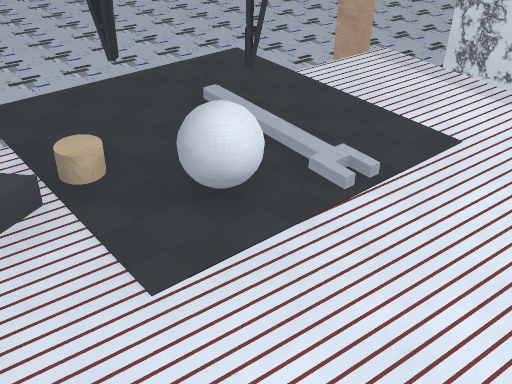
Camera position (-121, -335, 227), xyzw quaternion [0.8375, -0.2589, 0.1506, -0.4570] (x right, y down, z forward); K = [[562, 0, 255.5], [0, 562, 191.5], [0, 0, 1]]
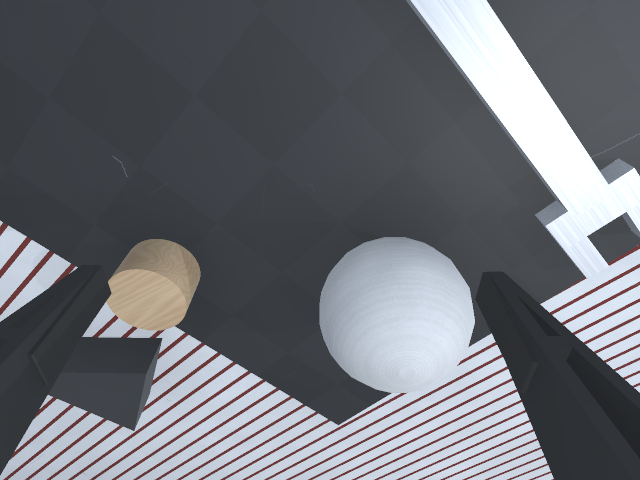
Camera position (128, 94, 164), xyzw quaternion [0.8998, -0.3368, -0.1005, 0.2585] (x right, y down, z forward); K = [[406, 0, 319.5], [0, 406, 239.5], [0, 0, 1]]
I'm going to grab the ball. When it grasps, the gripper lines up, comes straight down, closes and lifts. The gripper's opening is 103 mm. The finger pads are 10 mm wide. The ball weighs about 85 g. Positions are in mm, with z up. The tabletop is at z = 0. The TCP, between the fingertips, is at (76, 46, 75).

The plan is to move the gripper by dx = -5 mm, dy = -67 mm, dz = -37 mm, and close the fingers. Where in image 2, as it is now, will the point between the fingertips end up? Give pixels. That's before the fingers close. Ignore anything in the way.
(399, 329)

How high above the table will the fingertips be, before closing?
39 mm

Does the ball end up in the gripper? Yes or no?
Yes
